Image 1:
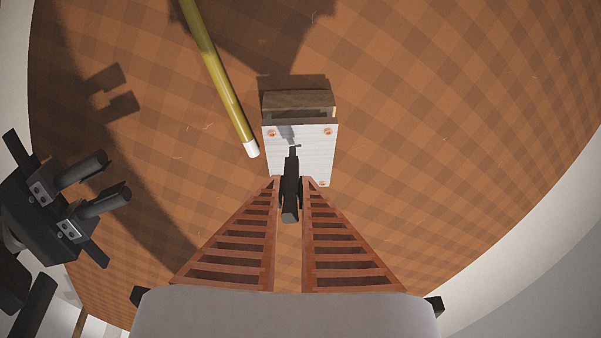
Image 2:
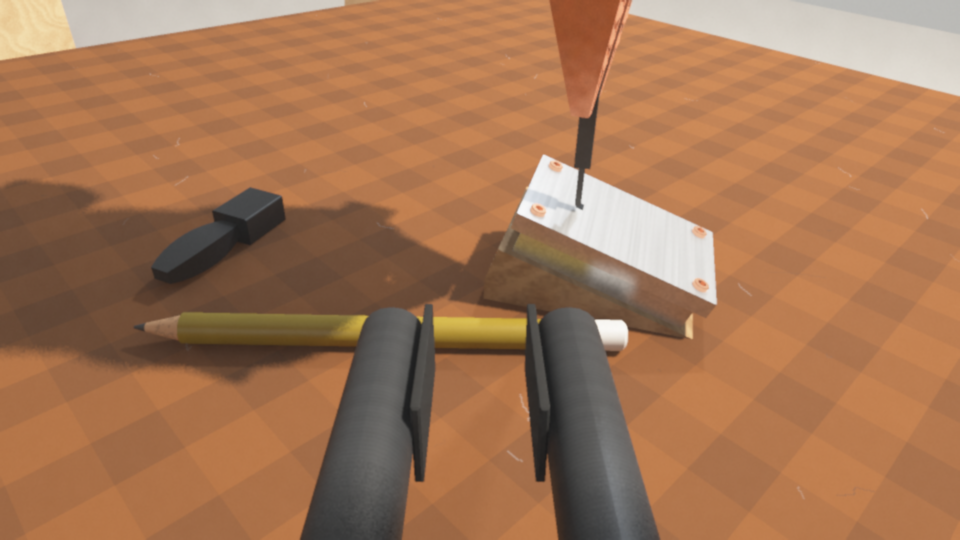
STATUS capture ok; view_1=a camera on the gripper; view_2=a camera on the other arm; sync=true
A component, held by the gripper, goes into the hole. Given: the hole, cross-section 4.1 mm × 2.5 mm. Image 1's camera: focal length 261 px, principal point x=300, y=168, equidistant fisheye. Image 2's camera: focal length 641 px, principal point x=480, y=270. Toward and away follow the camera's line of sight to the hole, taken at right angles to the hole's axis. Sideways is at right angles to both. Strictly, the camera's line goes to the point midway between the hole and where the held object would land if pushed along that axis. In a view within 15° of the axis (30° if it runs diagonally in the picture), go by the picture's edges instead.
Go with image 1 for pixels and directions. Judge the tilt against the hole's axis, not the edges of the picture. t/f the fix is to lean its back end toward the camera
false
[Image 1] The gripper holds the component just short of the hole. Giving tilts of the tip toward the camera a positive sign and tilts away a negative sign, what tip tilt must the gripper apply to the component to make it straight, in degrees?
+19°
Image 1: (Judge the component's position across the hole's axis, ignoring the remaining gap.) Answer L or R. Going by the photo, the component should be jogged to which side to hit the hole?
R
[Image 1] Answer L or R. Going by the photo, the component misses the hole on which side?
L
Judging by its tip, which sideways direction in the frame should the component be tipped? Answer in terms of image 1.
Left
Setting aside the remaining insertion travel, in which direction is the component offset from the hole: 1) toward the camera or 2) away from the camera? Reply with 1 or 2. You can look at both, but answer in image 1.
1
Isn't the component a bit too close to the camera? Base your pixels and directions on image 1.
Yes
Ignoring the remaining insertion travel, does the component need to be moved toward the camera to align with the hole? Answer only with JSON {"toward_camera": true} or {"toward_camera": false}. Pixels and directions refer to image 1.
{"toward_camera": false}
